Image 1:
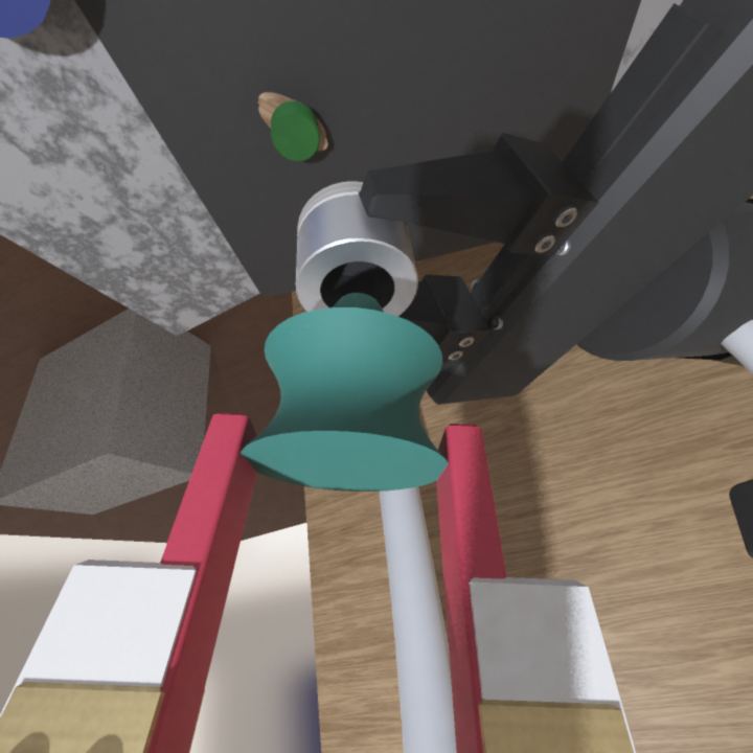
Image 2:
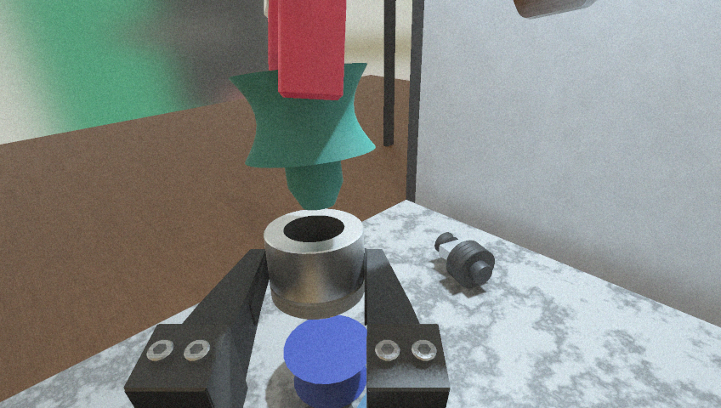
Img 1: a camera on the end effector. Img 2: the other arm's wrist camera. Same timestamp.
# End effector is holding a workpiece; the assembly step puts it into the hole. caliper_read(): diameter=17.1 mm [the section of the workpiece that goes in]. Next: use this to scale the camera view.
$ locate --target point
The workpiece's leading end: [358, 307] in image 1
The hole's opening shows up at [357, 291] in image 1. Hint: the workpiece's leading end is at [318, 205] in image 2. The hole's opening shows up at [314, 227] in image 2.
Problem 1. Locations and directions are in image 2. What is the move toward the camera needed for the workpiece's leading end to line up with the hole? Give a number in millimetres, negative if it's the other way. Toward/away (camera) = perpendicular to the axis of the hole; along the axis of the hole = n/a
0.6
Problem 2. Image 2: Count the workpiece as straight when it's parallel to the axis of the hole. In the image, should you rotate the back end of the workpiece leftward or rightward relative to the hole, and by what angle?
Rightward, 4°
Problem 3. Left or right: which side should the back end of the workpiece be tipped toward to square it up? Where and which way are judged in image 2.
Right
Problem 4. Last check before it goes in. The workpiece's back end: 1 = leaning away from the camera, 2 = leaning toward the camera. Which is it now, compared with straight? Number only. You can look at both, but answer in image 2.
1
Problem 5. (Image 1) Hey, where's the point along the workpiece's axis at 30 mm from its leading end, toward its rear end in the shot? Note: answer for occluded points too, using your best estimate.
[349, 420]
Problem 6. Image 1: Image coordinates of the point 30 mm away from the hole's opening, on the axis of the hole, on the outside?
[366, 390]
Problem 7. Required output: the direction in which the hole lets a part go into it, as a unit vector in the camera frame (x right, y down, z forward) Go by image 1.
[-0.09, -0.84, 0.54]
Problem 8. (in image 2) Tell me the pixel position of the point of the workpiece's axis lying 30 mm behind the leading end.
[304, 106]
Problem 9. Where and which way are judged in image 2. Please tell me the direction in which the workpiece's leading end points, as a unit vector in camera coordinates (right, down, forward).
[0.10, 0.95, 0.31]
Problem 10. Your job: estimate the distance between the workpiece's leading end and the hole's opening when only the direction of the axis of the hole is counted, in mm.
7.5 mm
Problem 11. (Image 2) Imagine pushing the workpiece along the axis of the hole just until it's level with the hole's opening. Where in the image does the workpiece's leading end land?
[320, 226]
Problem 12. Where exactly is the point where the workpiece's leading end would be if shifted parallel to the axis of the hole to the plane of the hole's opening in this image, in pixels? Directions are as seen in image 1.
[356, 285]
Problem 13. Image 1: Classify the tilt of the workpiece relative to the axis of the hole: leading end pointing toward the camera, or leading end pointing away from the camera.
toward
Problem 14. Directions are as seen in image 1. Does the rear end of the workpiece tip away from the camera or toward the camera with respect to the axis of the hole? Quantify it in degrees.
away, 3 degrees
